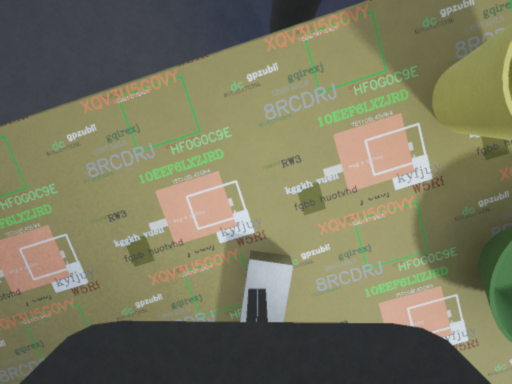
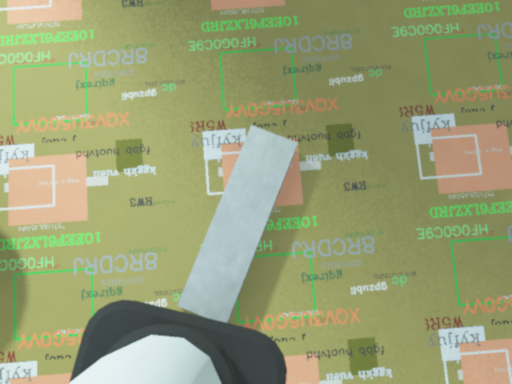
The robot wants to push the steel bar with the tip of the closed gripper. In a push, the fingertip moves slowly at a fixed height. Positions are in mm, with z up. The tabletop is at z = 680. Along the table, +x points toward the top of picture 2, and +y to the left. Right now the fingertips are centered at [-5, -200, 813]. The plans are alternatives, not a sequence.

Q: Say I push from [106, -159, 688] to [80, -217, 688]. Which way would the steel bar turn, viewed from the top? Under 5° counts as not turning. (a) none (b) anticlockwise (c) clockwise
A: b

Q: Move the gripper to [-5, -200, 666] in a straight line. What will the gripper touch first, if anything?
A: The table

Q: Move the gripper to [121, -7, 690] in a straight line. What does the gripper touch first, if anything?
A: The bowl

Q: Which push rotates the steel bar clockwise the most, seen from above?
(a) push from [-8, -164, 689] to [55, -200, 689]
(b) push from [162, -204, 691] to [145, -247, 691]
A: (b)

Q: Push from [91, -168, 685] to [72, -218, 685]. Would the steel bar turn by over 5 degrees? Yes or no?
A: Yes

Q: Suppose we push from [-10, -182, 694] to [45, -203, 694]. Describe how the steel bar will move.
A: It slides along with almost no turn.

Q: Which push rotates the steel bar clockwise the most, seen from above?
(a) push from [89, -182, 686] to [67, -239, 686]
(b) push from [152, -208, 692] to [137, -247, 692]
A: (b)

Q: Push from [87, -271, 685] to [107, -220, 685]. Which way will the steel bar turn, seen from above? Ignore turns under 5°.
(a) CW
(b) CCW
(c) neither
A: b

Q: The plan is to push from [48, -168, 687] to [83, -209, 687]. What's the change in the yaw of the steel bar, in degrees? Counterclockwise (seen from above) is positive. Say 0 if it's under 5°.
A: 9

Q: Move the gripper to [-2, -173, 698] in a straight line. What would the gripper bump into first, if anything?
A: Nothing

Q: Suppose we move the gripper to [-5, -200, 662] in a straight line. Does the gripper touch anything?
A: Yes.

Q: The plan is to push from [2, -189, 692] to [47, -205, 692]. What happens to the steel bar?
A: It slides along with almost no turn.

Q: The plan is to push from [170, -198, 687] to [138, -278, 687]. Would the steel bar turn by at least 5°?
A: Yes

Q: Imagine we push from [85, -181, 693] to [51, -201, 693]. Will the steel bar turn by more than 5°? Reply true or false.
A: true
